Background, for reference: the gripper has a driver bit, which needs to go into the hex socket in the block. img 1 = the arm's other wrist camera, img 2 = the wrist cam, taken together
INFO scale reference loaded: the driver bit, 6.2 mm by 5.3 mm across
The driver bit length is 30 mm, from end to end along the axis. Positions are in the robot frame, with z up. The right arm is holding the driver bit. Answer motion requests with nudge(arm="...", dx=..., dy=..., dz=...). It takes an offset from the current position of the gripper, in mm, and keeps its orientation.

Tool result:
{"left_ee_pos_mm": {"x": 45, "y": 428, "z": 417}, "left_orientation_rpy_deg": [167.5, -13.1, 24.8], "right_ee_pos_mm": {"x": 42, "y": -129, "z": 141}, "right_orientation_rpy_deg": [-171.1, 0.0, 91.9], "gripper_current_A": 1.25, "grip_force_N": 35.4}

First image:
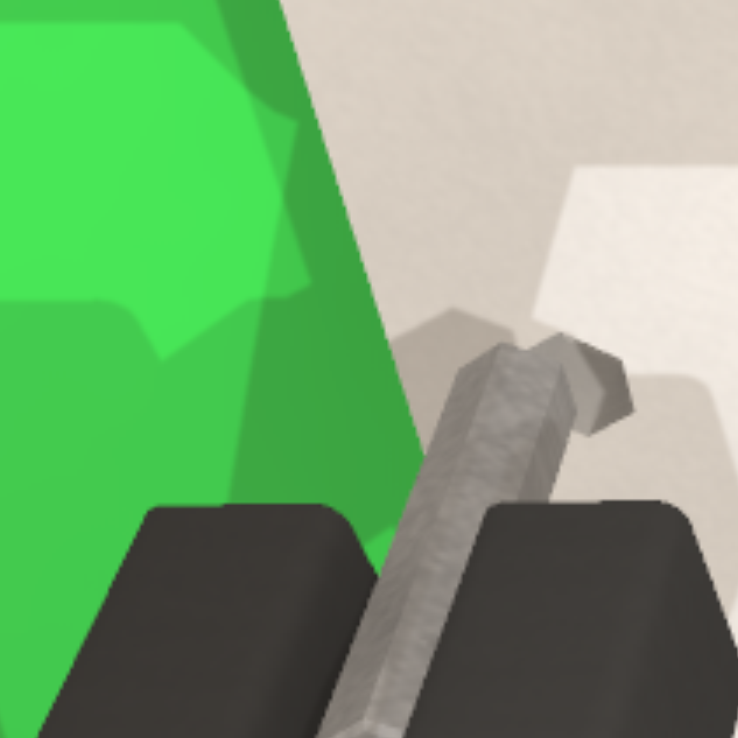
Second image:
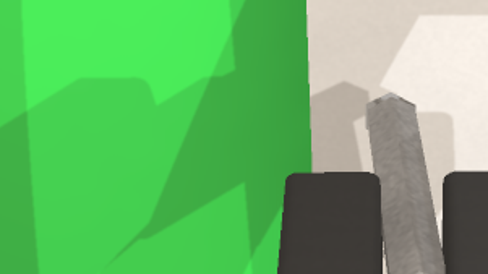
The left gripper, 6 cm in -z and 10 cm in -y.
nudge(arm="left", dx=0, dy=-100, dz=-60)
